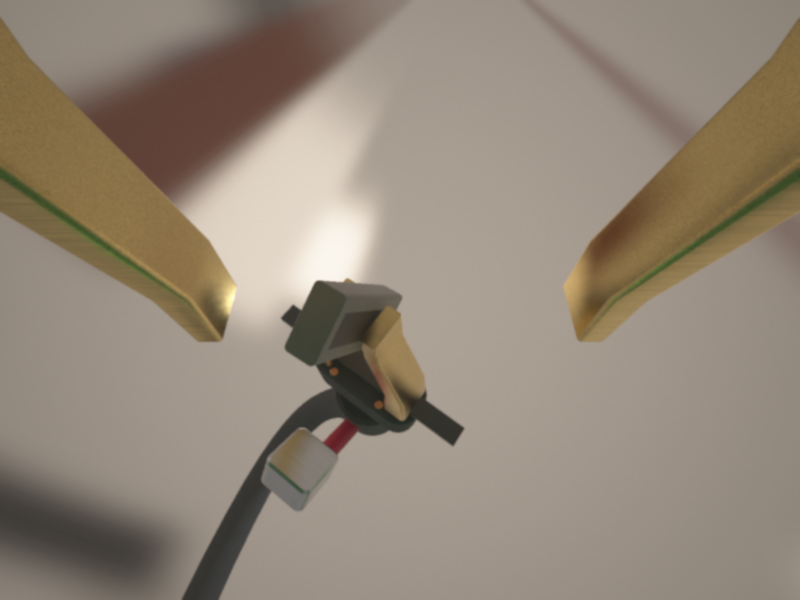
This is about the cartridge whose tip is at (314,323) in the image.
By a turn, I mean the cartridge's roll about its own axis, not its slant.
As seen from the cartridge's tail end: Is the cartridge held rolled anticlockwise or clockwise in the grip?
clockwise
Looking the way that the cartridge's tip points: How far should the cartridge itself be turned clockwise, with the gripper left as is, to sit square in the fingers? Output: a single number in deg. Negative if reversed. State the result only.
-5
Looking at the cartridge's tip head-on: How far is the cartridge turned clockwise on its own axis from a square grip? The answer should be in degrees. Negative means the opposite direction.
-5
